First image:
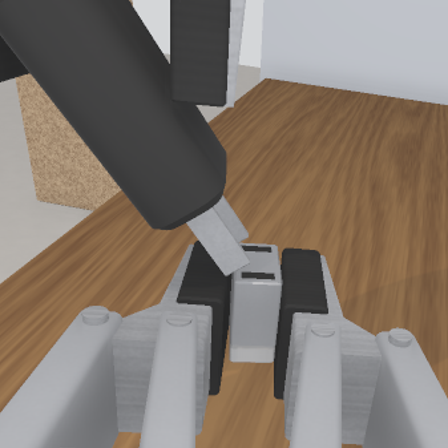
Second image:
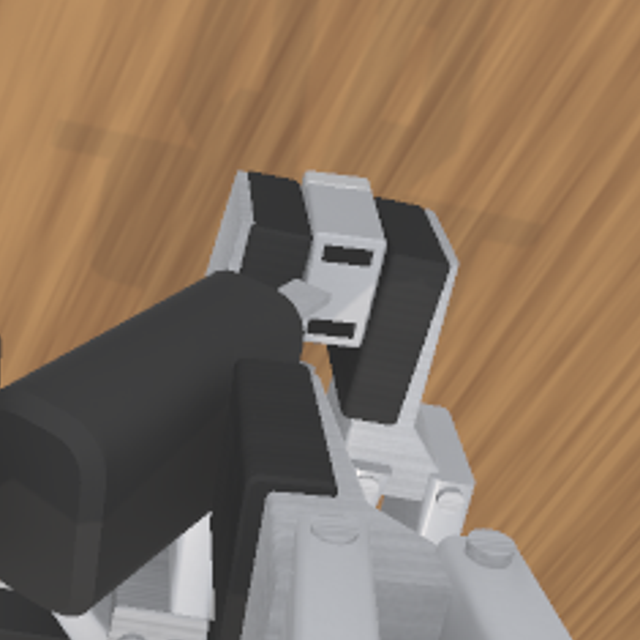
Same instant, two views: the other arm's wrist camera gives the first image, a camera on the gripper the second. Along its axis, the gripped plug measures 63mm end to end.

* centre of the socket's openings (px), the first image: [257, 261]
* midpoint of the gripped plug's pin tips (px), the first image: [238, 255]
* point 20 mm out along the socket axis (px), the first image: [263, 182]
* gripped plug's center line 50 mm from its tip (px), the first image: [90, 45]
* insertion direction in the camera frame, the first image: [-0.12, 0.83, 0.54]
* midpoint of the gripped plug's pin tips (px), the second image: [306, 326]
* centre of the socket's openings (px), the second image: [339, 293]
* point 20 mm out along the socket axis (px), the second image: [353, 363]
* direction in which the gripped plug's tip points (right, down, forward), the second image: [0.55, -0.41, 0.73]
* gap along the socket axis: 4.0 mm
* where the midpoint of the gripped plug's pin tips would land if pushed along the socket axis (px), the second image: [304, 313]
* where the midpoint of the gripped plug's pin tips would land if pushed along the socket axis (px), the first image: [237, 270]

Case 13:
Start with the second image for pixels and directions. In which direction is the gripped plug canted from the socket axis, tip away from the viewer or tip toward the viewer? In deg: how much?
away, 14.5 degrees

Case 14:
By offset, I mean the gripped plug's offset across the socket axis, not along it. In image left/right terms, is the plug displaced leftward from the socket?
Yes

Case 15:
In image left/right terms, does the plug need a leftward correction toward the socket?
No

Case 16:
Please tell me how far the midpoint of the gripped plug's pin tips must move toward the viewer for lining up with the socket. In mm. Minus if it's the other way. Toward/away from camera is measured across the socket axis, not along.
+2.5

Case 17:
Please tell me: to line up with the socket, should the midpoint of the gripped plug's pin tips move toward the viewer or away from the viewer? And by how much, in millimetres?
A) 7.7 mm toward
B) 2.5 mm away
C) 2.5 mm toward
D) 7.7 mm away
C

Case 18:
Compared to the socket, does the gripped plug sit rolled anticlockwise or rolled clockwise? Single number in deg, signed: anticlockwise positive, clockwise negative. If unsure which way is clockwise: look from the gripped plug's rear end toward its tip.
+0.2

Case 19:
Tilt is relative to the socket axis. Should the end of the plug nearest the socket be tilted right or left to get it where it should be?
left

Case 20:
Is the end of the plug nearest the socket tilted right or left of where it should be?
right
